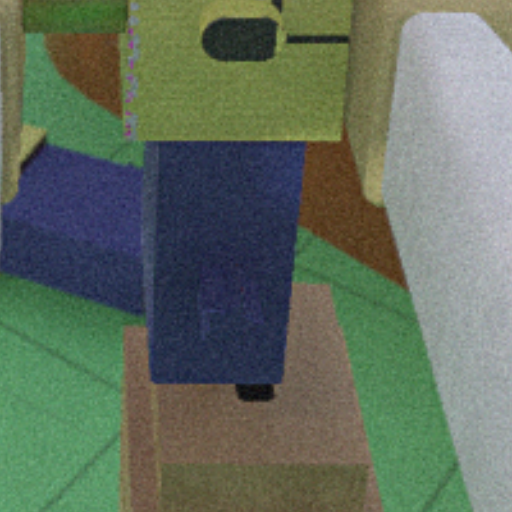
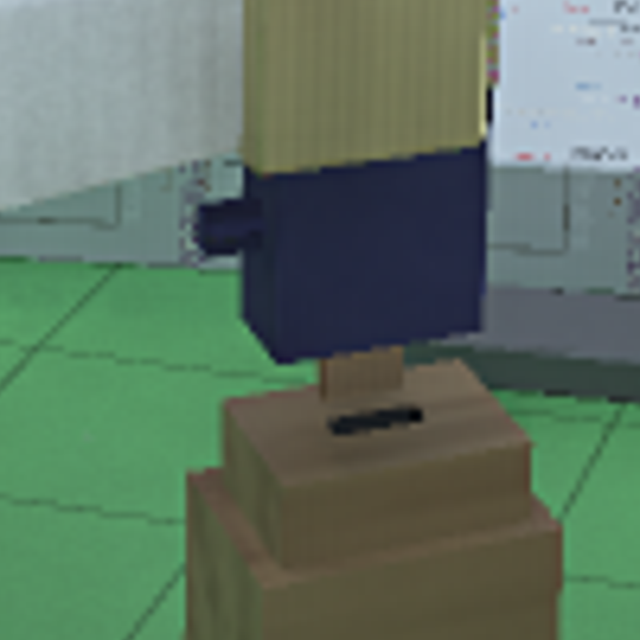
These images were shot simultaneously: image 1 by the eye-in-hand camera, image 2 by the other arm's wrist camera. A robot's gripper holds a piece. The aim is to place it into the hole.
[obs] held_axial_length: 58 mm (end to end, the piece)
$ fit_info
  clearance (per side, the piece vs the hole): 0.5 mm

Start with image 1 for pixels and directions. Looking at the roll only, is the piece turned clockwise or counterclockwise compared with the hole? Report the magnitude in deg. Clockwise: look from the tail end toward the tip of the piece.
0 degrees
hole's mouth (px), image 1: [251, 366]
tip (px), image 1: [204, 360]
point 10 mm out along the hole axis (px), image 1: [259, 267]
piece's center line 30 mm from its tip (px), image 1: [224, 32]
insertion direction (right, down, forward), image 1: [-0.01, 0.88, 0.47]
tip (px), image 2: [359, 390]
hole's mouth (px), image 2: [375, 420]
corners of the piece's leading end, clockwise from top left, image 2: [314, 392], [394, 378], [403, 389], [323, 403]
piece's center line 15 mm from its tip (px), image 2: [364, 209]
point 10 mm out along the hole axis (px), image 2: [379, 298]
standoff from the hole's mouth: 0.07 cm
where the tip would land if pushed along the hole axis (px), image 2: [359, 399]
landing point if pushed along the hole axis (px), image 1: [203, 366]
